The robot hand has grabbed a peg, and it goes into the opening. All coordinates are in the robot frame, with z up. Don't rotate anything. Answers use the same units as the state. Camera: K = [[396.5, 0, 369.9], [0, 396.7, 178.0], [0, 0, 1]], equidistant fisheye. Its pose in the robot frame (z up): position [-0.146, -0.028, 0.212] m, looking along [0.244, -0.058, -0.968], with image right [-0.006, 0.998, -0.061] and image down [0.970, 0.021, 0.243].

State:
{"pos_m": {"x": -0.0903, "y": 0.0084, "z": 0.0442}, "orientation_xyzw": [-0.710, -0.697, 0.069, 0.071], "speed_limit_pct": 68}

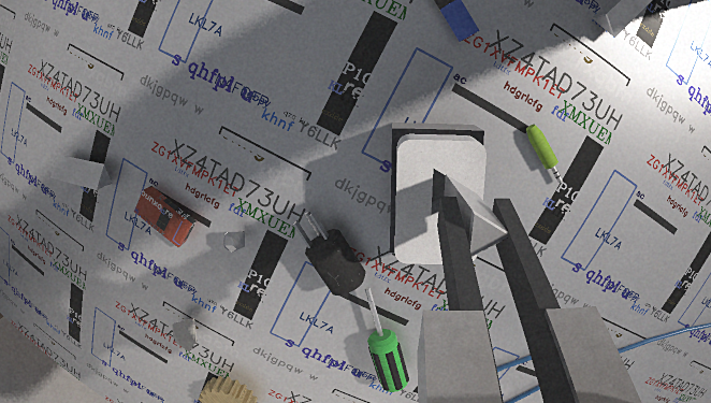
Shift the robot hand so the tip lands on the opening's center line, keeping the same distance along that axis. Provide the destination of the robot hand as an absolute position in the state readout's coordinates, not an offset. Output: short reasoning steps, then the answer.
Now at {"x": -0.0903, "y": 0.0084, "z": 0.0442}
Move by {"x": -0.0002, "y": -0.0045, "z": 0.0000}
x: -0.0903 - 0.0002 = -0.0905
y: 0.0084 - 0.0045 = 0.0039
z: 0.0442 + 0.0000 = 0.0442
So: {"x": -0.0905, "y": 0.0039, "z": 0.0442}
